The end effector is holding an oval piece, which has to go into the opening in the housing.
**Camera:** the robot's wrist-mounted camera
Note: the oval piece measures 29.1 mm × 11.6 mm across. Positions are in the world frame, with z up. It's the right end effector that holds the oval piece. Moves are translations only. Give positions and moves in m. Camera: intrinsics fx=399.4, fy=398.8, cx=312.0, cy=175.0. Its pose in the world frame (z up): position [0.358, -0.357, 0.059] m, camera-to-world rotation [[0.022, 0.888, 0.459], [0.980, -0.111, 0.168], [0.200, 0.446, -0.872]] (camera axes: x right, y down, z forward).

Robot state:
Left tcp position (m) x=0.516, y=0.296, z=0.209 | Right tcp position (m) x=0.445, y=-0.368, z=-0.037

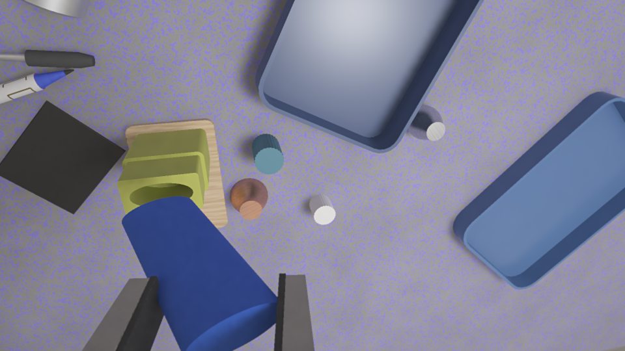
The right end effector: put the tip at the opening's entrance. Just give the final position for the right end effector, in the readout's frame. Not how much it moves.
x=0.456, y=-0.373, z=-0.072
